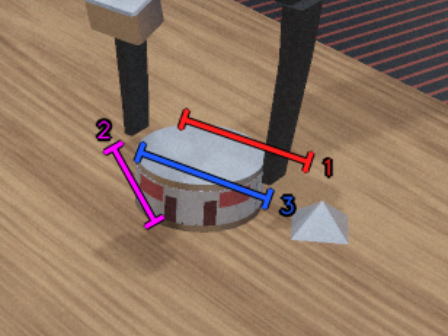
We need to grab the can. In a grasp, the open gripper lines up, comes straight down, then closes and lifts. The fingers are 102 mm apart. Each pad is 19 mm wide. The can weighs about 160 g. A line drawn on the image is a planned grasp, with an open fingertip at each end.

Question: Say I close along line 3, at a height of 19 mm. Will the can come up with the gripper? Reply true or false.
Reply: true
